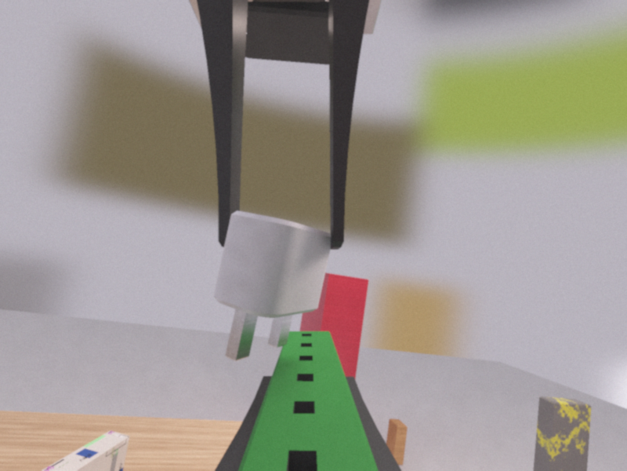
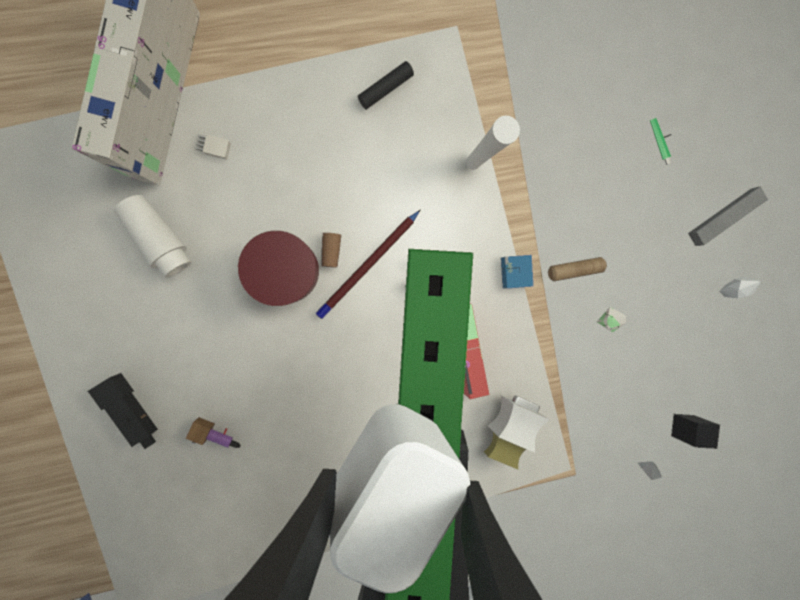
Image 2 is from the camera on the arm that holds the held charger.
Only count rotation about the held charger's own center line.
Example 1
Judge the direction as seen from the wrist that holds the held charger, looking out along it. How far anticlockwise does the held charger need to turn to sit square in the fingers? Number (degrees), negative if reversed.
27.7
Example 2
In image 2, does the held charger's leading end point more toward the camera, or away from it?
Away
